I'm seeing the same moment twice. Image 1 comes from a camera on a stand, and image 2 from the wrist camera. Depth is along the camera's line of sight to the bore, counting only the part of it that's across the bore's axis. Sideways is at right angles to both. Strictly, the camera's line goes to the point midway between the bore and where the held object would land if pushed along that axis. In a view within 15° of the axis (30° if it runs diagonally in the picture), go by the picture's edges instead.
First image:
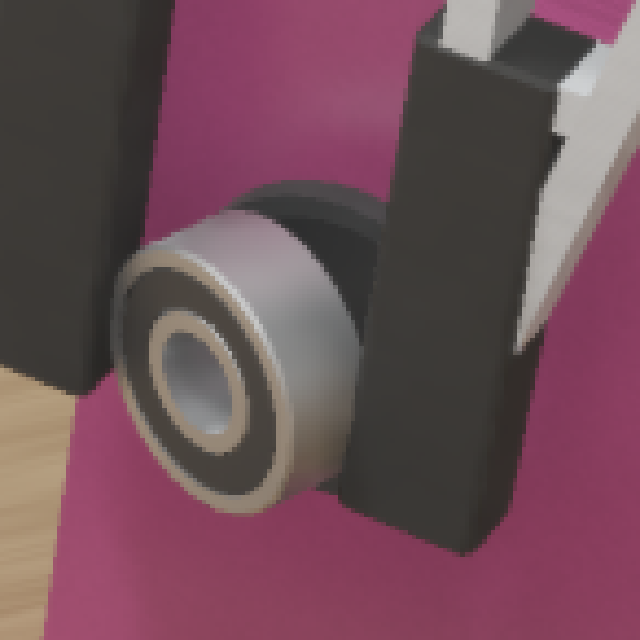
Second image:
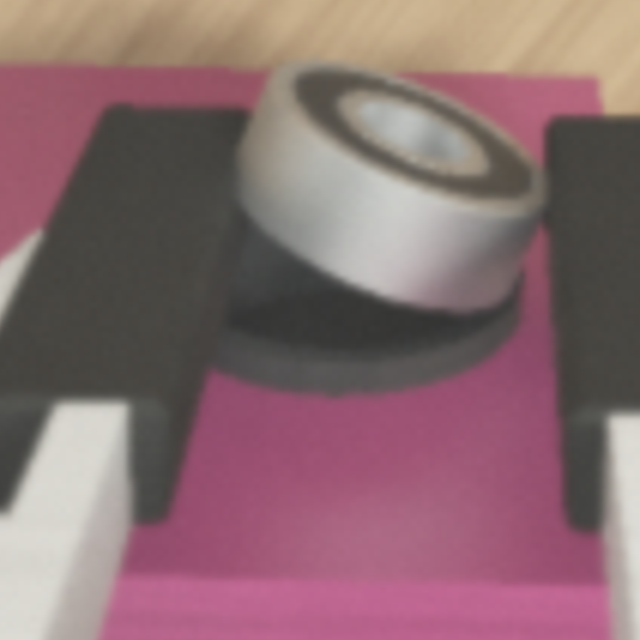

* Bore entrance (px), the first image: [324, 349]
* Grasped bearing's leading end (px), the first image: [274, 345]
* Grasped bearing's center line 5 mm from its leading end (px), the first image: [220, 371]
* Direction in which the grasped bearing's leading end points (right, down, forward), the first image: [0.82, -0.42, 0.40]
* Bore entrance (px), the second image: [345, 270]
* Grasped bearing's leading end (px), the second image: [372, 224]
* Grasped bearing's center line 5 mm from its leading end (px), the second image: [401, 159]
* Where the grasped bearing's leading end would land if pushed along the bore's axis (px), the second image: [371, 286]
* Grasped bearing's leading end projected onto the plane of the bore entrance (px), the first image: [304, 314]
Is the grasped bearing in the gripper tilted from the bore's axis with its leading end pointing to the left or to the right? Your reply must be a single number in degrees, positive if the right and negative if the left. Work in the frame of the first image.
18
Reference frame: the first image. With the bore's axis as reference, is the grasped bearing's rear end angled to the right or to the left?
Left
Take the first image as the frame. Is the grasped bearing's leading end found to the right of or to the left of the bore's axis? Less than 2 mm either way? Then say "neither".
Left
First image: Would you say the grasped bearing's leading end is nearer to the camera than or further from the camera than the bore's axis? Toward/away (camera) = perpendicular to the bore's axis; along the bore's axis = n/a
Nearer
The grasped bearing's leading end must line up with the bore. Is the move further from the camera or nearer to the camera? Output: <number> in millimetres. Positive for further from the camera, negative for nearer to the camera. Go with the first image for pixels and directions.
1
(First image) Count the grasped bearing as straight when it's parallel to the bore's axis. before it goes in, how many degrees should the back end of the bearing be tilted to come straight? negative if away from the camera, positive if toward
+14°
